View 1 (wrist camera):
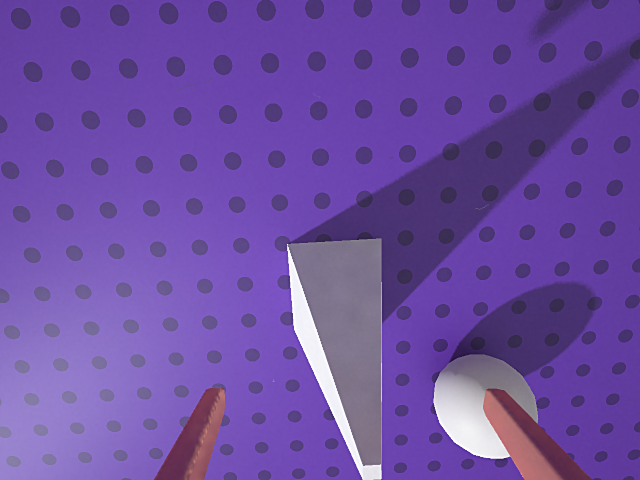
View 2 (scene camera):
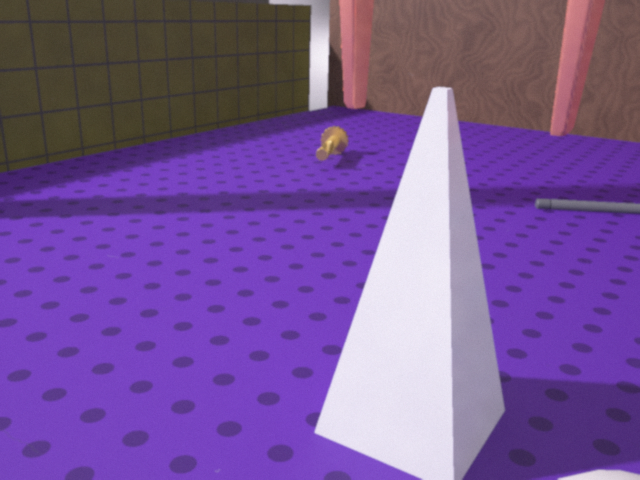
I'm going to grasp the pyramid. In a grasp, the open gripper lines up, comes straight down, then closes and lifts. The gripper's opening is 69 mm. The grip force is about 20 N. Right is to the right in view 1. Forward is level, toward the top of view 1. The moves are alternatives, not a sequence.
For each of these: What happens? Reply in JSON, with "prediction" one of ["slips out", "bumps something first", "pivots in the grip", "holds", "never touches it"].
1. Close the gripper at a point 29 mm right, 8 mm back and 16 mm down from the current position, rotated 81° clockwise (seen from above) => {"prediction": "never touches it"}
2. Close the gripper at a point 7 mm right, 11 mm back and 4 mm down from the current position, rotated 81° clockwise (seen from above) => {"prediction": "holds"}
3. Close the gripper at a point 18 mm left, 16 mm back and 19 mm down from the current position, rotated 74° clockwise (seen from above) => {"prediction": "never touches it"}
